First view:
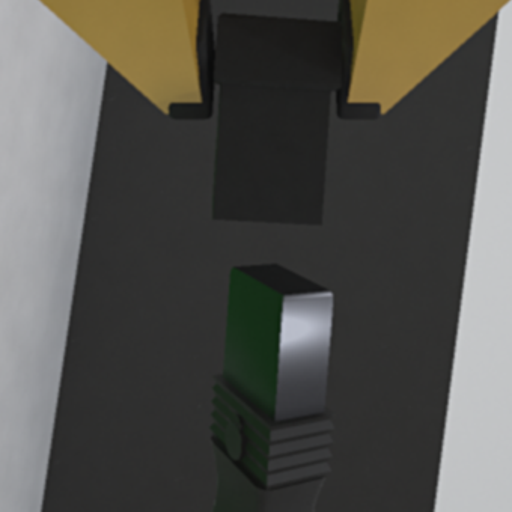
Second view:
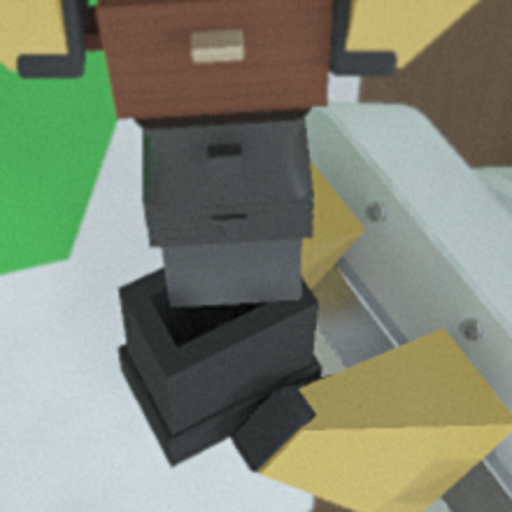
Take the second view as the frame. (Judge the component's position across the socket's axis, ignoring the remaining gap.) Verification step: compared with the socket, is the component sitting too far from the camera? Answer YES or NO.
NO
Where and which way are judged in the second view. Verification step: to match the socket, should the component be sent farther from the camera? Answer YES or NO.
YES
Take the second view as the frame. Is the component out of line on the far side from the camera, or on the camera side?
On the camera side, 3.4 mm.
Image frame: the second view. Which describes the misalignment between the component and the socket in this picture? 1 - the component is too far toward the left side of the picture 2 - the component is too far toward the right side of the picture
2
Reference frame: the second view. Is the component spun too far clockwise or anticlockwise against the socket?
clockwise
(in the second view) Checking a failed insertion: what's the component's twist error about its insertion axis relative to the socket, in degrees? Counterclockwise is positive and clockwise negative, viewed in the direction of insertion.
-25.6°
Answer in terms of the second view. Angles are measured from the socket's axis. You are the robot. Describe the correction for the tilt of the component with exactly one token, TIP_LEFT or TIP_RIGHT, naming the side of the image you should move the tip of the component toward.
TIP_LEFT
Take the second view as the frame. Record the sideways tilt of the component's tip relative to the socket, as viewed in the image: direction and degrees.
Right, 2.0°
